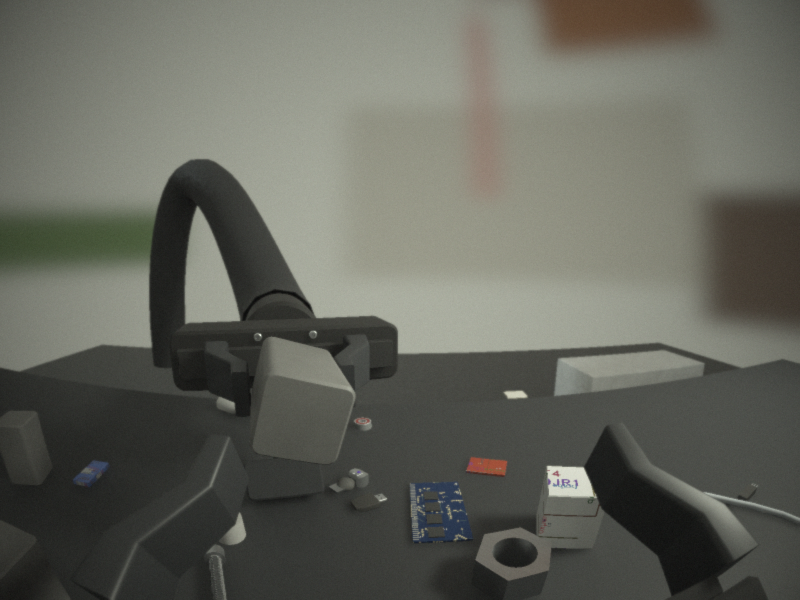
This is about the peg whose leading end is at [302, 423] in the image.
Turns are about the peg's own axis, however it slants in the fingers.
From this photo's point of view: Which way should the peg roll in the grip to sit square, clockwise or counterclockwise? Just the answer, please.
counterclockwise
